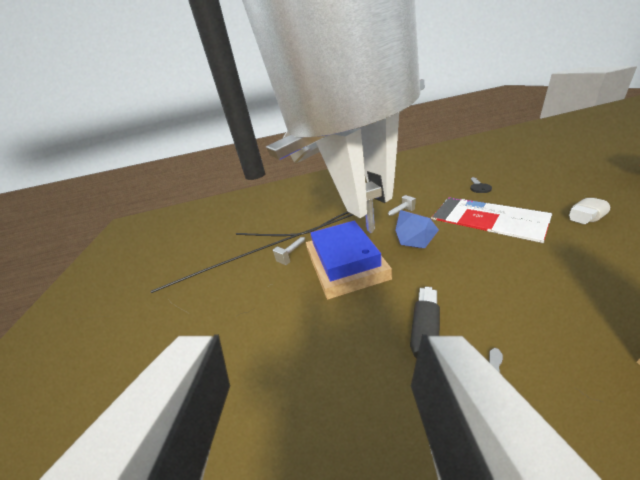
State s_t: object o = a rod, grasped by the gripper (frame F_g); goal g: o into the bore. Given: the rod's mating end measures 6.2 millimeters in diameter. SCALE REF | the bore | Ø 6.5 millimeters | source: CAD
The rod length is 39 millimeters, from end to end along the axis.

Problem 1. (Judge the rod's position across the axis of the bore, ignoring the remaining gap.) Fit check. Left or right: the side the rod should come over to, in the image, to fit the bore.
Left
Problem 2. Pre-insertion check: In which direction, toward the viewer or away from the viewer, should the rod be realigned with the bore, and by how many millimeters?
Away from the viewer, 2.8 mm
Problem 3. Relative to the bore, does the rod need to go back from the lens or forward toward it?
Back from the lens, 2.8 mm.
